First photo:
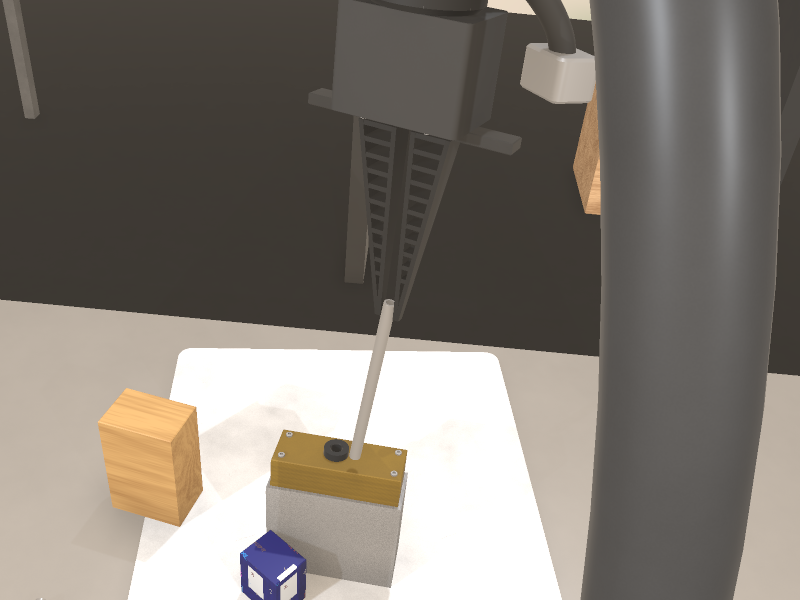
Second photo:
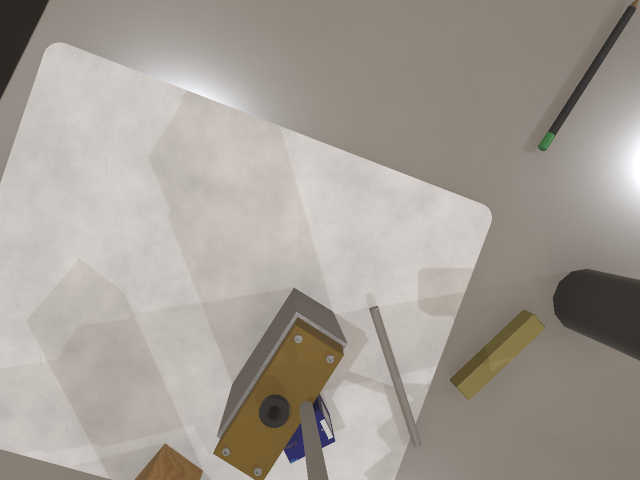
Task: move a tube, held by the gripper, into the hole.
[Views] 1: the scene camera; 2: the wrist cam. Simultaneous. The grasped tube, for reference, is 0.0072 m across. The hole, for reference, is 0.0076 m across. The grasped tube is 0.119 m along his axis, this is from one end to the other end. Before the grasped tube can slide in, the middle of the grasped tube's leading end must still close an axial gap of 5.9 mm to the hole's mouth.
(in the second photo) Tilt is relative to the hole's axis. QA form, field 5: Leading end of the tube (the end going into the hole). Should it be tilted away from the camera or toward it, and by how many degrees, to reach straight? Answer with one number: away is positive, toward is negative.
-5°

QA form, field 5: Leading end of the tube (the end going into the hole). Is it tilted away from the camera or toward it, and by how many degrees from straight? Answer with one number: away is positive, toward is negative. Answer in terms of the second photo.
5°

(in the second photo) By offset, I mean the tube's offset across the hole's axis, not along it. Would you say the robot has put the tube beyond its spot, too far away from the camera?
No

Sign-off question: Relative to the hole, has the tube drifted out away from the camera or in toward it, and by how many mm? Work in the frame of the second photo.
In toward the camera, 8.2 mm

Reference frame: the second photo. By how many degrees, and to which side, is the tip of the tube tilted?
5° to the left

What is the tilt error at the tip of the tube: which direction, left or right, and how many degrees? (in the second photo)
Left, 5°
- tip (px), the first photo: (354, 456)
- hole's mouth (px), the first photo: (336, 447)
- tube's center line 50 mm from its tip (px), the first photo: (368, 396)
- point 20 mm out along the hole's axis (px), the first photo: (338, 423)
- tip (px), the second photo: (306, 407)
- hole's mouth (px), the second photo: (273, 413)
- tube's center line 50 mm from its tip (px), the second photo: (313, 449)
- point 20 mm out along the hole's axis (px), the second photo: (269, 430)
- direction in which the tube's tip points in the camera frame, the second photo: [-0.11, 0.05, 0.99]
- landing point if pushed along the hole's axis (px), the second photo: (306, 403)
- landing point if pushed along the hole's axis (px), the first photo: (354, 463)

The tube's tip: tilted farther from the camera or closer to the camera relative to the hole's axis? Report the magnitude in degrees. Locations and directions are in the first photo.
farther, 3°
